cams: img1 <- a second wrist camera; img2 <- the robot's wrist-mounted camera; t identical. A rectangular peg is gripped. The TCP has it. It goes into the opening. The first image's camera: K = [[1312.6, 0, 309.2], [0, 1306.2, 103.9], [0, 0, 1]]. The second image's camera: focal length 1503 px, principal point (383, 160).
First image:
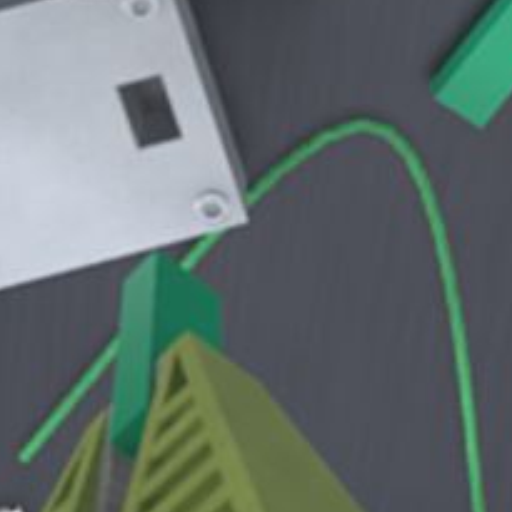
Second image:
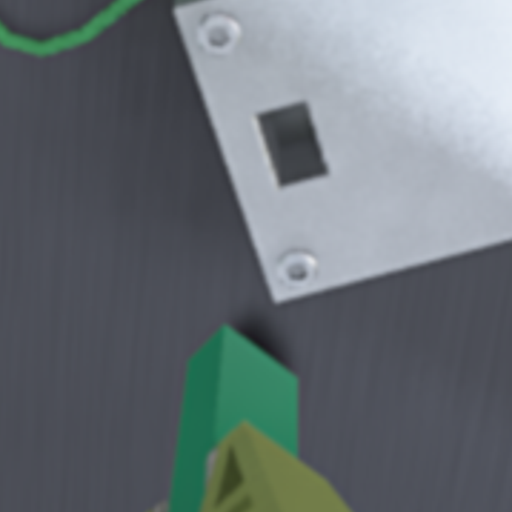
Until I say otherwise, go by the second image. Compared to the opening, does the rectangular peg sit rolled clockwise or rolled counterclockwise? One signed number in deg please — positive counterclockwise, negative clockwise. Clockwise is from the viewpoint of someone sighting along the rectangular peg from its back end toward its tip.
32
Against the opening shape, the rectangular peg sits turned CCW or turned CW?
CCW
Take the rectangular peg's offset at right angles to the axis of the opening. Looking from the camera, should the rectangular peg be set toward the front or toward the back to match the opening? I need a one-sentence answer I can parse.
It should be set toward the front.
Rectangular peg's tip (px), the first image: (172, 288)
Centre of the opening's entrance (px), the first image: (149, 113)
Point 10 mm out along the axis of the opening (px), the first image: (146, 136)
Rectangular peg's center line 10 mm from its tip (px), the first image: (171, 326)
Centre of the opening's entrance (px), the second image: (292, 146)
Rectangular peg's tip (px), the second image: (243, 369)
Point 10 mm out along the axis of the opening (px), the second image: (292, 172)
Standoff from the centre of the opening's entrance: 64 mm
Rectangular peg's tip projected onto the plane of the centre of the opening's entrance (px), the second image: (252, 157)
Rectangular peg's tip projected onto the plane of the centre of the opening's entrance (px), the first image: (184, 103)
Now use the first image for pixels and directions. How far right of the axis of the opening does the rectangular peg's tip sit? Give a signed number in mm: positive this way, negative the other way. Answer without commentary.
6
